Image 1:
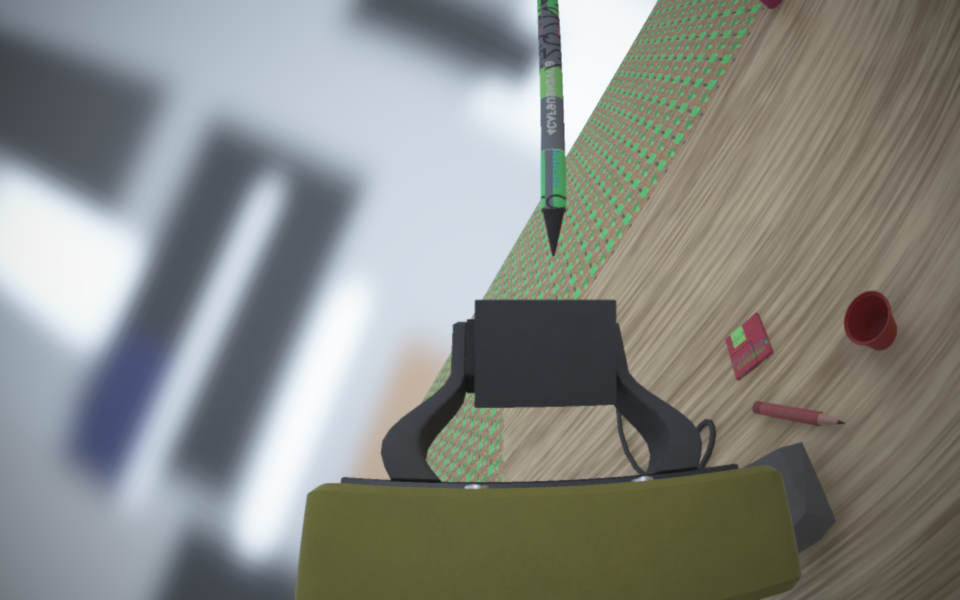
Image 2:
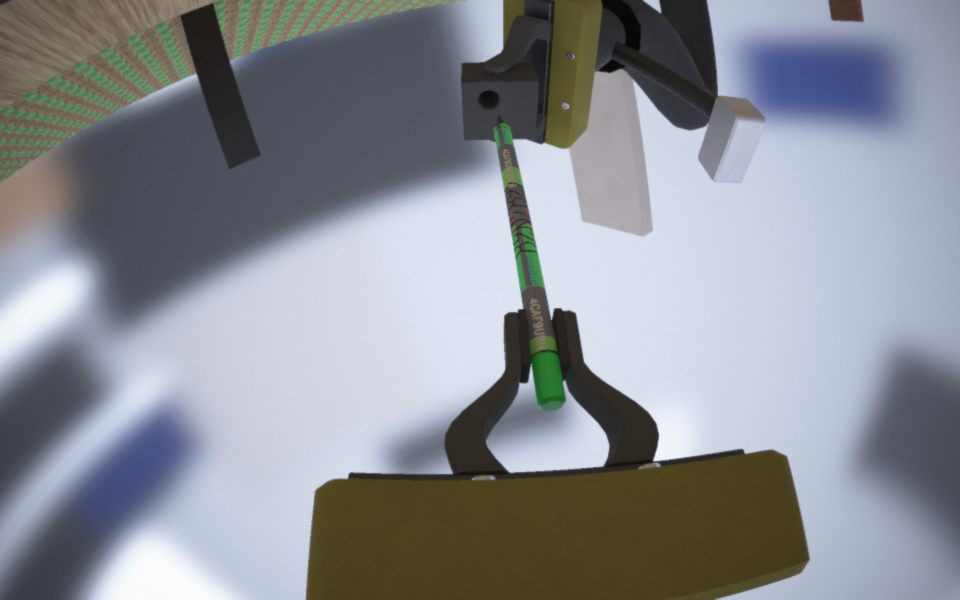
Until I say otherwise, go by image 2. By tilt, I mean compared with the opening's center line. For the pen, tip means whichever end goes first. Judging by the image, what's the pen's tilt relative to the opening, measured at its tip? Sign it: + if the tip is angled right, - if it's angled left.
-3°
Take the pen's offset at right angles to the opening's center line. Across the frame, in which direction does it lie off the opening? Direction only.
right
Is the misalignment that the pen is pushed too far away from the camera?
Yes
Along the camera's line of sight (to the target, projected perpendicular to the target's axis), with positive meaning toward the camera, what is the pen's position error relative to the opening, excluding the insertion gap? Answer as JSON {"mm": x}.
{"mm": -2.2}
